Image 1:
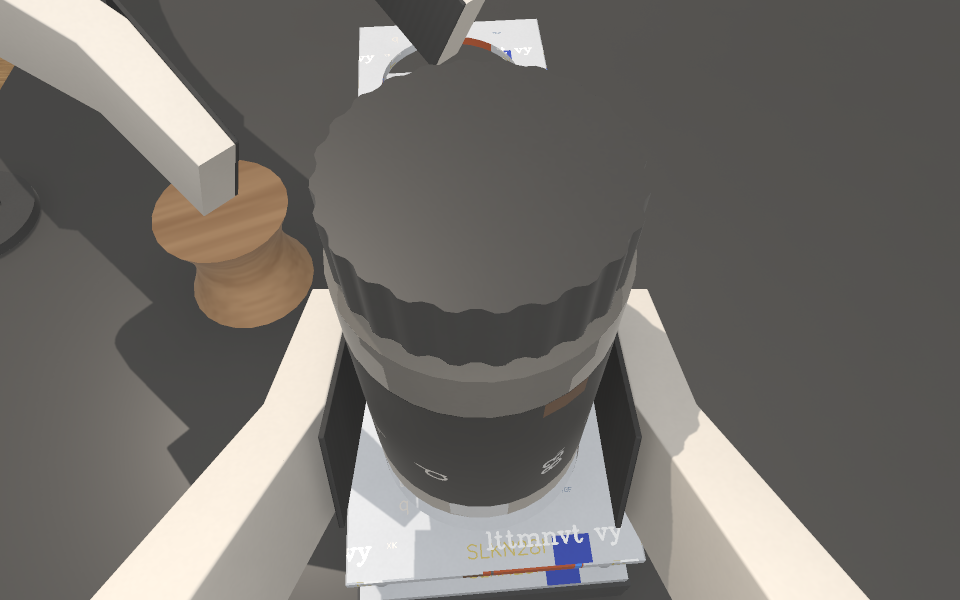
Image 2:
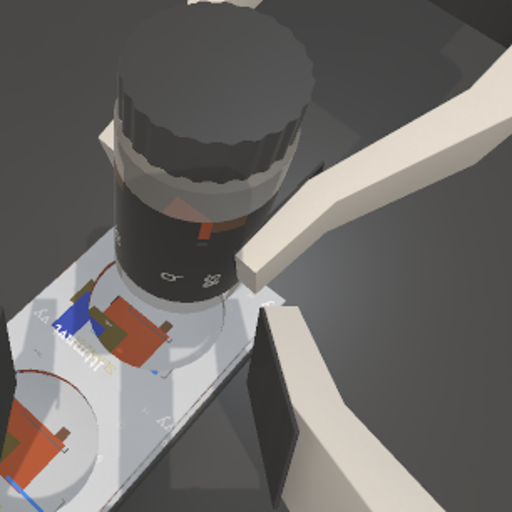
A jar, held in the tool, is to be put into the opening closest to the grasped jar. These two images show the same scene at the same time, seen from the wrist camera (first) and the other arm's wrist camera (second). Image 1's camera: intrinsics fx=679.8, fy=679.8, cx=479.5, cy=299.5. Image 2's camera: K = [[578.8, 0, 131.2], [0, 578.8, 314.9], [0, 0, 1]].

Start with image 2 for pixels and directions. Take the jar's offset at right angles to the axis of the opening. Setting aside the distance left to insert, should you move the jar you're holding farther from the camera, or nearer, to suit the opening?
Nearer
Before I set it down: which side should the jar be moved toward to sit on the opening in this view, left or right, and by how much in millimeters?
Left, 5.0 millimeters
